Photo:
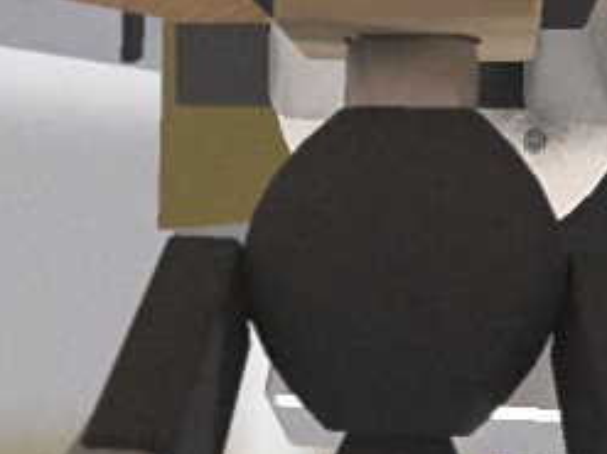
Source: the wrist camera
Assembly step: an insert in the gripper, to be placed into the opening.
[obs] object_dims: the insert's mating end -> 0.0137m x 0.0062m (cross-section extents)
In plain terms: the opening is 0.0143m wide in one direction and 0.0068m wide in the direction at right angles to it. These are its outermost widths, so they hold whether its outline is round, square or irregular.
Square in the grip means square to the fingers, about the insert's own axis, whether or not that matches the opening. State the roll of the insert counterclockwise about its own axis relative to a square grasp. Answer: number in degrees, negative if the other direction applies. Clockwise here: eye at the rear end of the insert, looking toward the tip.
6

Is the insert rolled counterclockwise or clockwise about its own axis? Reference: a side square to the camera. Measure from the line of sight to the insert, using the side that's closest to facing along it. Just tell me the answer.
Counterclockwise

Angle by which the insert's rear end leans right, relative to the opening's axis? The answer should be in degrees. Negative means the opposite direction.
-1

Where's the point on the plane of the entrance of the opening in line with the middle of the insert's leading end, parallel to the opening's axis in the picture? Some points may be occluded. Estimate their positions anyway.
(412, 41)

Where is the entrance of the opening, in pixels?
(412, 41)

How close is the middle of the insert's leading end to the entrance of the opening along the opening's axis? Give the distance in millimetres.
0.6 mm

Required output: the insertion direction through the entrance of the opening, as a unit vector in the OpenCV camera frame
[0.02, -1.00, -0.04]

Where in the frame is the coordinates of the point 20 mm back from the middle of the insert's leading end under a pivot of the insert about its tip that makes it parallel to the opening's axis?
(407, 241)

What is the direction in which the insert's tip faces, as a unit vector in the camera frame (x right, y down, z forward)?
[0.03, -1.00, 0.08]

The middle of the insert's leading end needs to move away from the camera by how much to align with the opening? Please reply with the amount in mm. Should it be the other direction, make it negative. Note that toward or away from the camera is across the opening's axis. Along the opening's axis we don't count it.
-0.1

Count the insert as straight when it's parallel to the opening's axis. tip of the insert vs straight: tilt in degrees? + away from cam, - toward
+7°

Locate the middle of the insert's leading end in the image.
(412, 46)
